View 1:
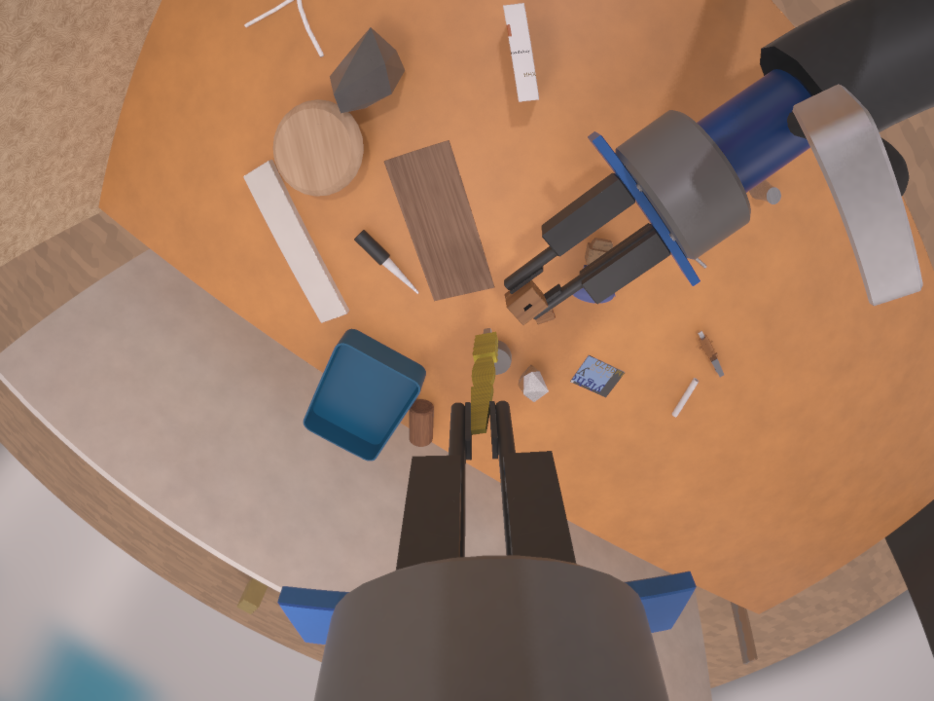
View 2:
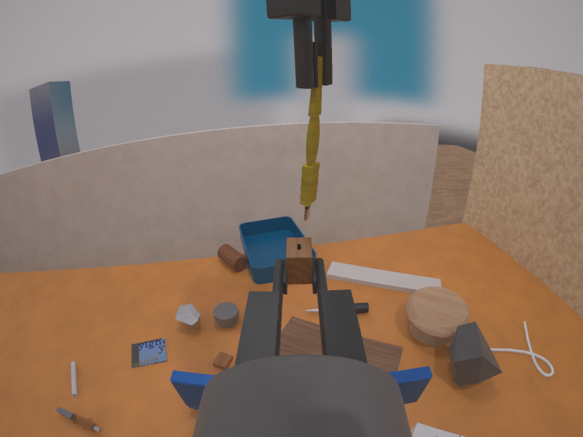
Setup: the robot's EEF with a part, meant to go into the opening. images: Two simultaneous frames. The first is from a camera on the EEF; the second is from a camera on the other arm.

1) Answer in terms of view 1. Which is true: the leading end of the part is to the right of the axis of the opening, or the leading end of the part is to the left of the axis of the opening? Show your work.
Tip at (487, 329), opening at (527, 307)
Gap along the axis ≈ 1.7 mm
Pushed straight in, it lands at (487, 328)
Its miss has a component of 43.3 px to the left
Scale that way ≈ 1.73 px/mm
Offset = 43.3 / 1.73 = 25.0 mm
Final answer: left
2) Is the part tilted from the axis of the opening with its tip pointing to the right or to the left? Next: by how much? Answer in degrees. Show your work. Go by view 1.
Tip at (487, 329)
50 mm back along its center line: (484, 367)
If it were straight, that would be at (489, 372)
The difference has a component of 4.6 px to the left
At about 2.08 px/mm, that's 4.6 / 2.08 = 2.2 mm
Its rear end leans asin(2.2 / 50) = 3° that way, so its tip points to the right
Final answer: 3 degrees right
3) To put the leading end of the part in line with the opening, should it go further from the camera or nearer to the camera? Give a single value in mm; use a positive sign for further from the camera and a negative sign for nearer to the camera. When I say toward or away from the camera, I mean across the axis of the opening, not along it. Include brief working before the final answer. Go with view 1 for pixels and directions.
View 1: tip at (487, 329), opening at (527, 307)
View 2: tip at (306, 219), opening at (299, 246)
Let g be the gap along the axis, d the offset away from view 1's camera, and s the offset to the right in view 1
s ≈ -25.0 mm
In view 1 it looks 5.8 mm out along the axis: 0.38 g + 0.92 d + 0.12 s = 5.8
In view 2 it looks 18.2 mm out along the axis: 0.76 g + 0.34 d - 0.56 s = 18.2
Solving: g = 1.5 mm, d = 8.9 mm
Final answer: -8.9
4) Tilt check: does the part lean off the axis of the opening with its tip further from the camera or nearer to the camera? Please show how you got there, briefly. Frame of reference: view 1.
If it were straight, the part would be seen about 24° from end-on
It's seen about 22° from end-on
Its rear end leans 24 - 22 = 2° nearer to the camera, so its tip points further from the camera
Final answer: further
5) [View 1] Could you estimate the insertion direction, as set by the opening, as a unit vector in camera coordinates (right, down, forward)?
[0.01, -0.45, 0.89]
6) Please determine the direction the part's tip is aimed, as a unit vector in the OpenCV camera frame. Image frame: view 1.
[0.07, -0.41, 0.91]
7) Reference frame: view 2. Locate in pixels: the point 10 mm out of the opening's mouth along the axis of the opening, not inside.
(298, 233)
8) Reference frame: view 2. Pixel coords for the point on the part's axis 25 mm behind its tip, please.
(309, 186)
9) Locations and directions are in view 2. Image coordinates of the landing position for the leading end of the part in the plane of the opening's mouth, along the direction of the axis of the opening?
(306, 221)
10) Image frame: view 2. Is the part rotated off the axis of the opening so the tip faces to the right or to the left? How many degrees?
4 degrees left
